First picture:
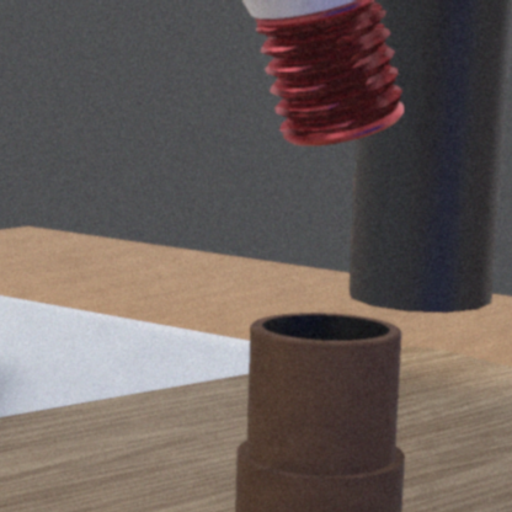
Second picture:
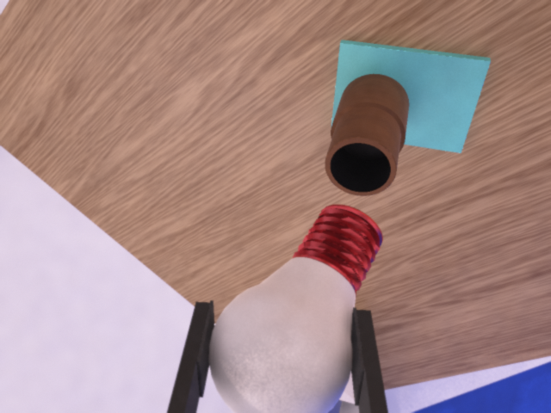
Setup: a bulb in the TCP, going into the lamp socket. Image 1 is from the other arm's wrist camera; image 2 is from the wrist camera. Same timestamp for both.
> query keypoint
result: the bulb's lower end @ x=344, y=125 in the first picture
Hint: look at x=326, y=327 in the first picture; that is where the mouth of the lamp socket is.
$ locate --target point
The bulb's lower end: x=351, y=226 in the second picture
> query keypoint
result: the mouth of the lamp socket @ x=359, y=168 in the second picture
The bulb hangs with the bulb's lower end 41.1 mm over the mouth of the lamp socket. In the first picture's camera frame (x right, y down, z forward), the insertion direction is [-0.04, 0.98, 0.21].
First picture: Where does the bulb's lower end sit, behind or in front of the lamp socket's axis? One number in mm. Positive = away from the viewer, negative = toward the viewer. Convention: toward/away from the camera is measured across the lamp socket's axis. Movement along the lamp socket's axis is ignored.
3.2
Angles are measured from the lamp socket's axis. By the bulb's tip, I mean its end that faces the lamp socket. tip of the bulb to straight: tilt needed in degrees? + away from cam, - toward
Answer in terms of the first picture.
-12.5°
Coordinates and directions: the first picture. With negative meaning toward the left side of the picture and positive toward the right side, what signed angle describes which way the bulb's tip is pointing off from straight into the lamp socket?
+14.7°
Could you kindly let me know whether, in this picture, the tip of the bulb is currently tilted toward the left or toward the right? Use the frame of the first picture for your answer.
The tip is tilted toward the right.
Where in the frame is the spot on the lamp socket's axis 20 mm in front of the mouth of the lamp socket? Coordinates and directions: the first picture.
x=330, y=230
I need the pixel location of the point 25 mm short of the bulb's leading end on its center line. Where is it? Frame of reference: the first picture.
x=316, y=3
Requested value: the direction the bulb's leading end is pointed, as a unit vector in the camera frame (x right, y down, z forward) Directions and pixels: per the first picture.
[0.21, 0.89, 0.40]
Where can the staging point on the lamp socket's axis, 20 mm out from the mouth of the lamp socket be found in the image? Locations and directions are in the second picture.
x=353, y=196
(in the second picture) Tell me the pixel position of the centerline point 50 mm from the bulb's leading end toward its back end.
x=287, y=340
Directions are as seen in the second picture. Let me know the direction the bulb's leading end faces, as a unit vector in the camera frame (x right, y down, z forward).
[0.49, -0.71, 0.51]
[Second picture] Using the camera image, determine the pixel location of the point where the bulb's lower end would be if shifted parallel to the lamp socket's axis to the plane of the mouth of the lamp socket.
x=365, y=163
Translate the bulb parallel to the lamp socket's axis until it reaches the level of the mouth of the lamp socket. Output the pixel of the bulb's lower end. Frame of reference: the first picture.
x=335, y=324
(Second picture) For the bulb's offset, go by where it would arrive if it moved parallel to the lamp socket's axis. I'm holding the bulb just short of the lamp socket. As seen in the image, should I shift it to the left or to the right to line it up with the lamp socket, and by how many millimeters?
To the left, 1.8 mm
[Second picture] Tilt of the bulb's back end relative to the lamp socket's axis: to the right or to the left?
Left
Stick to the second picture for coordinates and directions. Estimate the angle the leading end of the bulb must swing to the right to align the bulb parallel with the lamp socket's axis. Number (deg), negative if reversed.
-14.2
